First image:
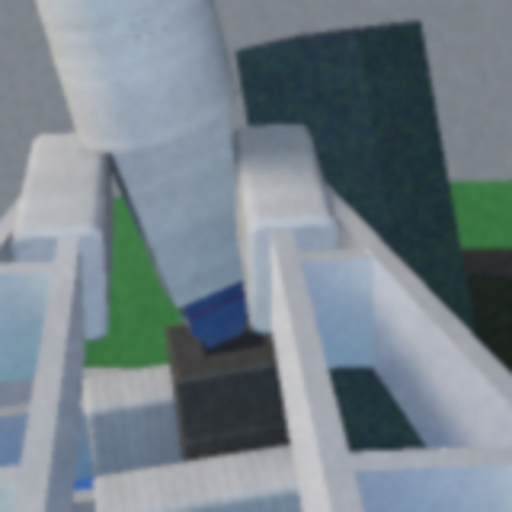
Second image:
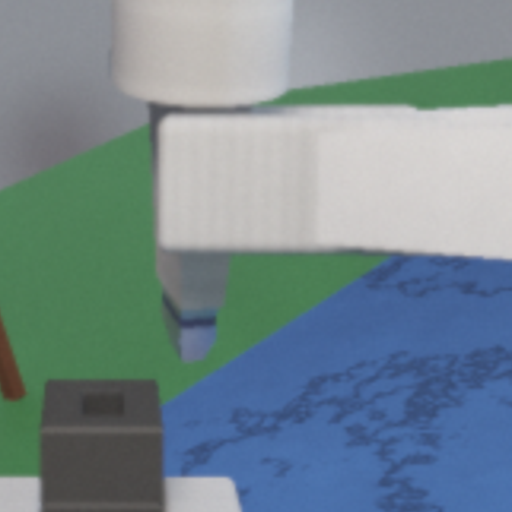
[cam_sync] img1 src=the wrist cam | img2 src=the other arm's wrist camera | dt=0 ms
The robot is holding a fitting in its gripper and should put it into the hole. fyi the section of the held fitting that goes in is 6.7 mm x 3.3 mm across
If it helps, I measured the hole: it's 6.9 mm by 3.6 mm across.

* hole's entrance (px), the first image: (235, 340)
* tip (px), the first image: (222, 335)
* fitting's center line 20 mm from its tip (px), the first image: (173, 165)
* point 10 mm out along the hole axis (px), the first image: (225, 259)
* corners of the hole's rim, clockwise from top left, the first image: (202, 337), (262, 326), (268, 343), (207, 354)
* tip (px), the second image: (186, 352)
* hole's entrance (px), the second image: (101, 401)
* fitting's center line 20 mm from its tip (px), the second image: (194, 147)
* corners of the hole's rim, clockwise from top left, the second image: (83, 389), (119, 389), (120, 413), (82, 413)
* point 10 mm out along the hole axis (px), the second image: (101, 302)
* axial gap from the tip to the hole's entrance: 5.7 mm
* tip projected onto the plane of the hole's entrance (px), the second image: (185, 409)
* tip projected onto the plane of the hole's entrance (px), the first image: (228, 383)
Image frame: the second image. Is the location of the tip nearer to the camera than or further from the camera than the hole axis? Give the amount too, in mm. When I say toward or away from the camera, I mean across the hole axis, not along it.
nearer, 1.9 mm
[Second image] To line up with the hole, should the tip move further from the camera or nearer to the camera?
further
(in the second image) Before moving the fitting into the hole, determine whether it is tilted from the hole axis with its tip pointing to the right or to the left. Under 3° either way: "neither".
neither
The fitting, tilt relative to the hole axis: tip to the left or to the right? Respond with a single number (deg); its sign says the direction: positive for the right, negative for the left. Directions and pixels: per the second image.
-1
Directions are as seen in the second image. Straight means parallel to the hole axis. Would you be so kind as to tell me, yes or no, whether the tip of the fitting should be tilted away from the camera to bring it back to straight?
No
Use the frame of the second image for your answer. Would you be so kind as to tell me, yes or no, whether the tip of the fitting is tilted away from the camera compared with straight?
Yes
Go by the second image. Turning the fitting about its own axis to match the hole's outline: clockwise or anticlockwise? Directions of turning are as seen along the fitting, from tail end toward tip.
clockwise
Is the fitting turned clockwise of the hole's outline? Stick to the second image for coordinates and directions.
No.
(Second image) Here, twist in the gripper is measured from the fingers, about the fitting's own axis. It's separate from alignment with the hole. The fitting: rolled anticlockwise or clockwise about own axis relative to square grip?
anticlockwise
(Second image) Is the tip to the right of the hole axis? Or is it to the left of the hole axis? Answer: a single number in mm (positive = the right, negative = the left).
8.0
